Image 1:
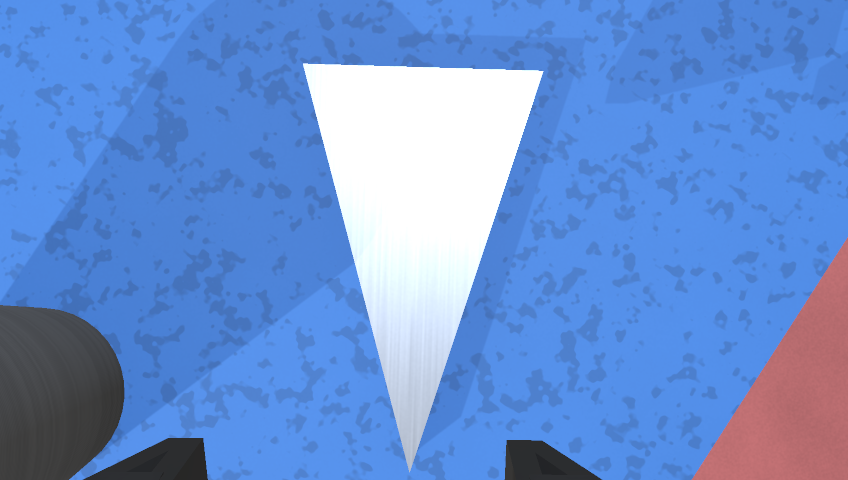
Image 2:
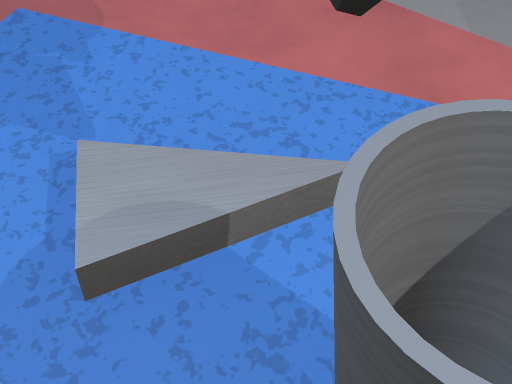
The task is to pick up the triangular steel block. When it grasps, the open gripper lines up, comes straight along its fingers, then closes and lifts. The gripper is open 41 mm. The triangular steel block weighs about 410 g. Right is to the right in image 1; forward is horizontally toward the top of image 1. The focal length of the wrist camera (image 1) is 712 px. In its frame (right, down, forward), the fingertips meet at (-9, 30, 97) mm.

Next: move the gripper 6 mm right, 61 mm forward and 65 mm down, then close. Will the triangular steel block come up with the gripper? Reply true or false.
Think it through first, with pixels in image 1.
Open fingertips: (320, 113) and (498, 113)
Their height above the table: 31 mm
Way in: clear.
Between the pads: nothing. They close 14 mm short of it.
Answer: false
